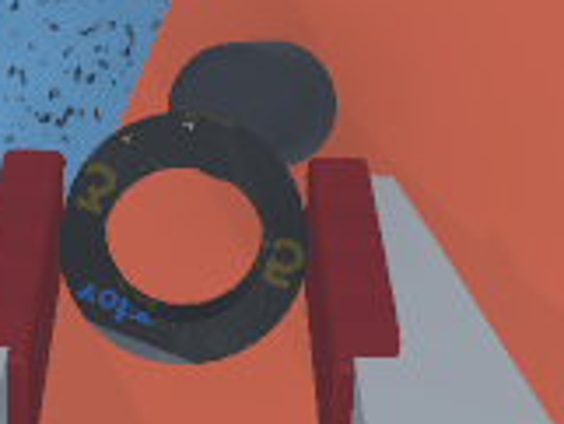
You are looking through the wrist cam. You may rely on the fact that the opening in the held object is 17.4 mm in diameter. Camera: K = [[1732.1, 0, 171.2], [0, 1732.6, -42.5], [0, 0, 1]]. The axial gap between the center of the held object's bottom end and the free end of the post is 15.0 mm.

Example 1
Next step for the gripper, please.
Swing the held object's rear end 15° toward the top of the picture and 14° further from the camera, pivoting on its leading end. Move the held object 11.2 mm toward the top of the picture and 4.3 mm nearer to the camera. Then push it straight on.
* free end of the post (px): (228, 113)
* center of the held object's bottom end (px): (183, 229)
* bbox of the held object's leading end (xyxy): [62, 110, 305, 345]
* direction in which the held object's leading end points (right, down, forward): [0.01, -0.15, 0.99]
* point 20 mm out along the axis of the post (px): (175, 124)
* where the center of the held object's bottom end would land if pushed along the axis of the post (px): (223, 213)
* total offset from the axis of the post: 12.0 mm
